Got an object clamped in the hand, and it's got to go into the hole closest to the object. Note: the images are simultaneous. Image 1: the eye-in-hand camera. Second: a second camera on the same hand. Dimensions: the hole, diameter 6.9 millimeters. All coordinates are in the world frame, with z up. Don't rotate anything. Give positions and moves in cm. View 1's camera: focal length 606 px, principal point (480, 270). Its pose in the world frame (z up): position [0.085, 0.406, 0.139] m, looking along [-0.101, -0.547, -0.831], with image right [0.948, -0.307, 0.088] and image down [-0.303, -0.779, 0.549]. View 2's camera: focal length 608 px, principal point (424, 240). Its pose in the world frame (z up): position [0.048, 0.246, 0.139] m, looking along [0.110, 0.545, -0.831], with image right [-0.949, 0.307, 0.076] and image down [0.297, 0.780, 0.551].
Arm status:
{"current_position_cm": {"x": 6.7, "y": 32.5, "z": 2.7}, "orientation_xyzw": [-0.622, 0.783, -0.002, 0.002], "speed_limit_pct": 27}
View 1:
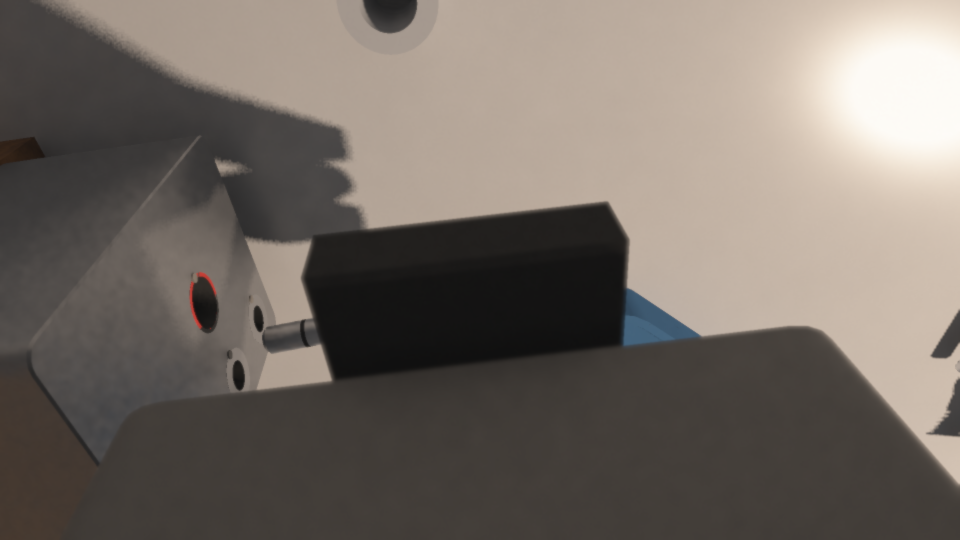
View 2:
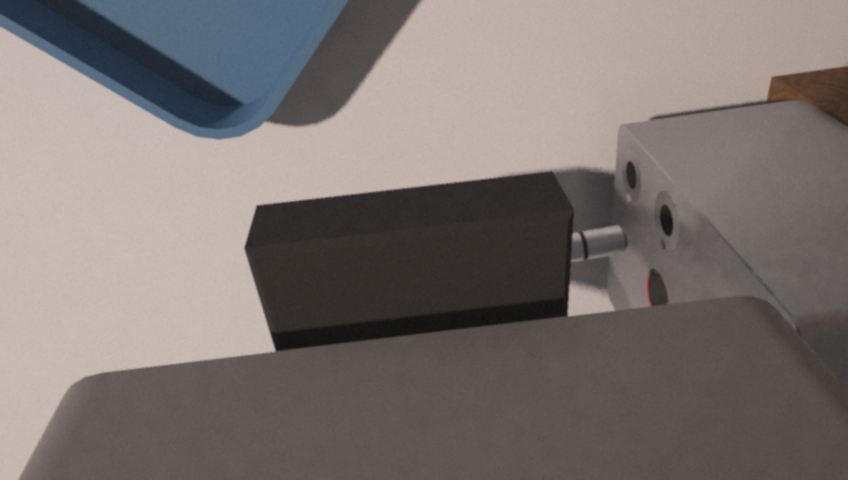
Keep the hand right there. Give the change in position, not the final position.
{"x": 0.0, "y": 0.0, "z": 0.0}
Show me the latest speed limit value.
27%
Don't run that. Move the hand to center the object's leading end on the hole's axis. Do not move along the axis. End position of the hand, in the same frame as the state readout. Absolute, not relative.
{"x": 6.6, "y": 31.9, "z": 3.1}
